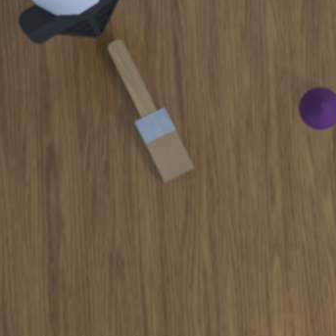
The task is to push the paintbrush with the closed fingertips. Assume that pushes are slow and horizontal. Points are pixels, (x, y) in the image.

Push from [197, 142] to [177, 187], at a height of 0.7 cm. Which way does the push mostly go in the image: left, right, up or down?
down

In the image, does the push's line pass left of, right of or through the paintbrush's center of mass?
Right of it

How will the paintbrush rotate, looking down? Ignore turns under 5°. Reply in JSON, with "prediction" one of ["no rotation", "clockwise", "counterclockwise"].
{"prediction": "clockwise"}
